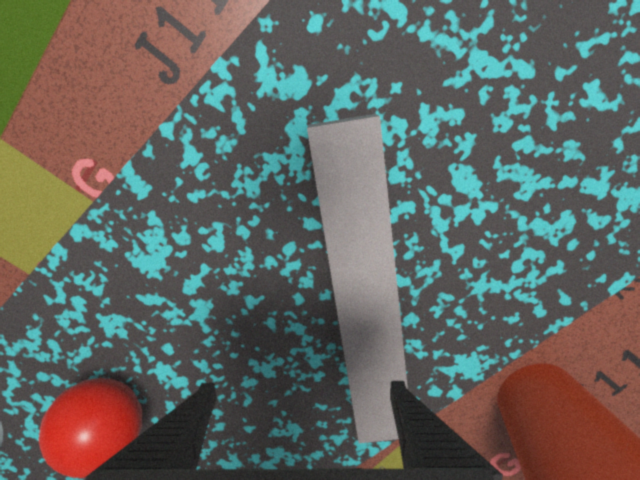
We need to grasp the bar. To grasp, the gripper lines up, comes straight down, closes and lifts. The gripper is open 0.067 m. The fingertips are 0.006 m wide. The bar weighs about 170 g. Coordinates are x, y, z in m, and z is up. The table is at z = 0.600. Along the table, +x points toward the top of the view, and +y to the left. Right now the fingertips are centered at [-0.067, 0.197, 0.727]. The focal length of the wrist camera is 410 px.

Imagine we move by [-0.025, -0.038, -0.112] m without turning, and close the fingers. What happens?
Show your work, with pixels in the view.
Open fingertips: [317, 303] and [419, 302]
Their height above the table: 0.015 m
Way in: clear.
The fingers overlap it by 0.005 m from their tips.
Width at the pads: 0.041 m
Once gripped, the pads press on it about 10° from head-on.
Weight: about 170 g
Center of mass: [366, 298], 0.001 m horizontally from the middle of where it's gripped
The pads can hold that.
Answer: It's held firmly, and lifts cleanly.
